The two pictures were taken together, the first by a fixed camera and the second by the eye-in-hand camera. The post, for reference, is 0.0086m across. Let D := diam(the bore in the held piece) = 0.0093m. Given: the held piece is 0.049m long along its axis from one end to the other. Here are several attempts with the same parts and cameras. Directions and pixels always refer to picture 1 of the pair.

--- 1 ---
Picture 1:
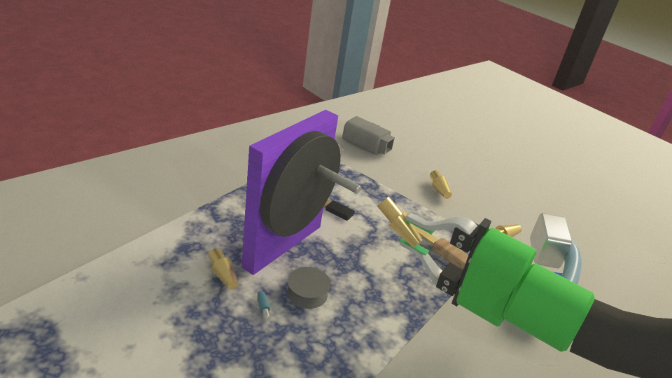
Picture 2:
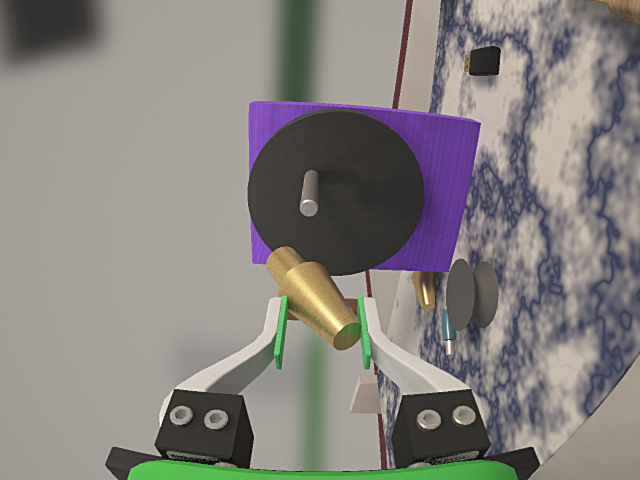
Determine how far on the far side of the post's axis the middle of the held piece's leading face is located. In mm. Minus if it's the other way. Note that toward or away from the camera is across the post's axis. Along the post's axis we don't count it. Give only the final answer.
-14
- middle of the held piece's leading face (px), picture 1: [382, 201]
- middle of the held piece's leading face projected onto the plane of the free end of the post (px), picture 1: [354, 186]

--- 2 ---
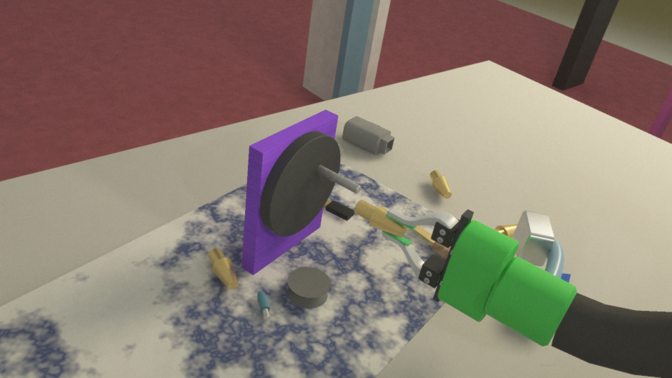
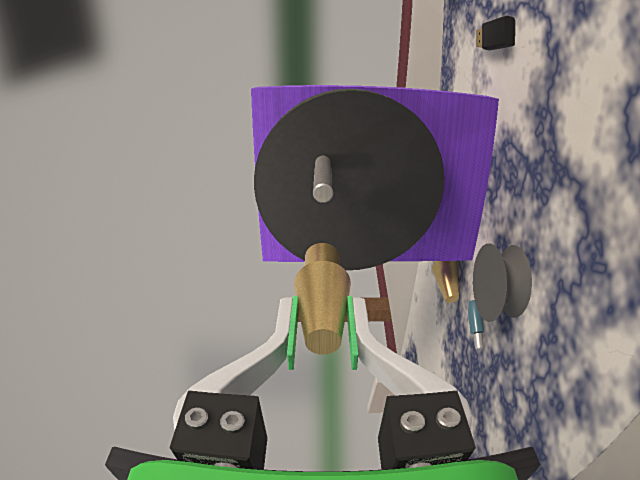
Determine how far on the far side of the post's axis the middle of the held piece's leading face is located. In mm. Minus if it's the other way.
-18
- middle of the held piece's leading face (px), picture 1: [358, 206]
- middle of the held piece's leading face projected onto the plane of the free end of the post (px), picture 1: [345, 199]

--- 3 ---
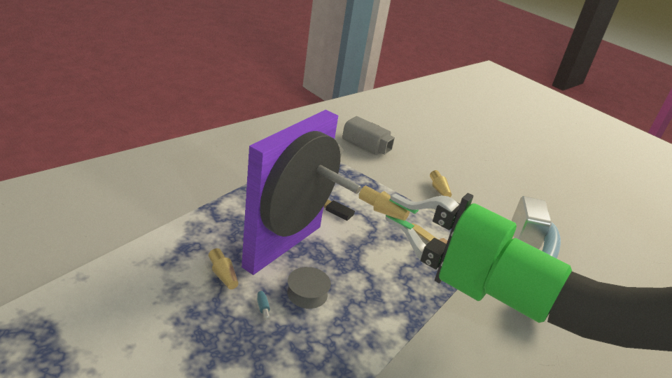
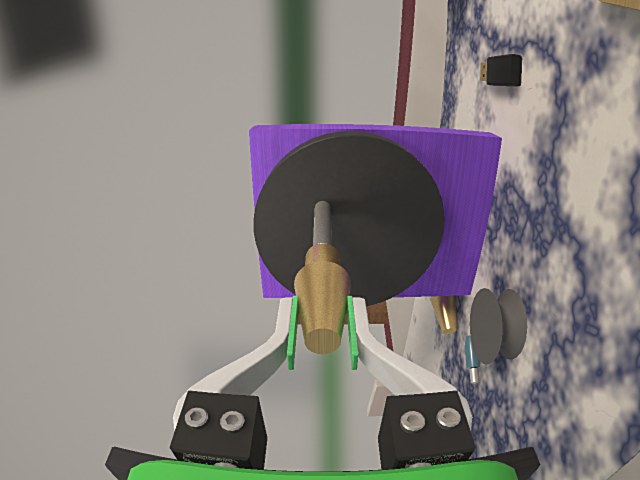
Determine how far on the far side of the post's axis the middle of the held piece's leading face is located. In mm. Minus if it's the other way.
0
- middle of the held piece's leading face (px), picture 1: [362, 192]
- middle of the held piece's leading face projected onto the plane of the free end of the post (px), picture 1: [358, 190]

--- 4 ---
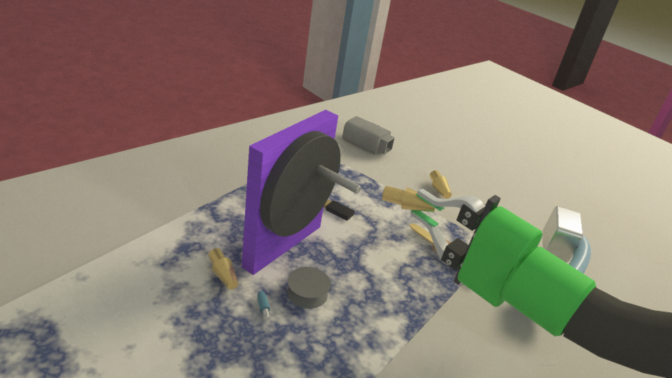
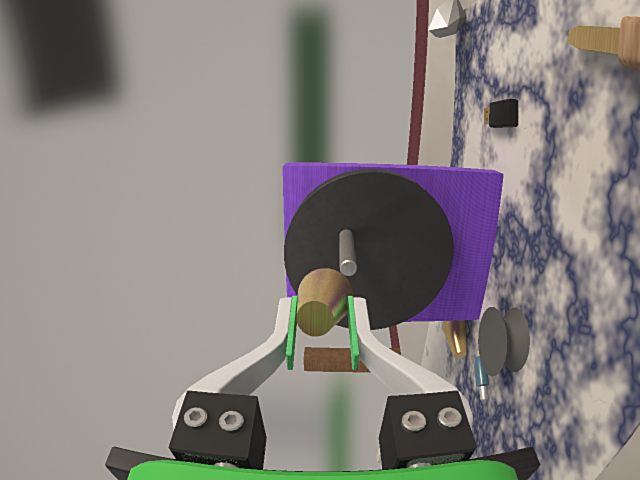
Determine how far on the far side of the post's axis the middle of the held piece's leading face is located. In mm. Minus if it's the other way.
-2
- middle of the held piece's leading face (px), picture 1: [384, 192]
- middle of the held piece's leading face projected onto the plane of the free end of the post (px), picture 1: [362, 181]
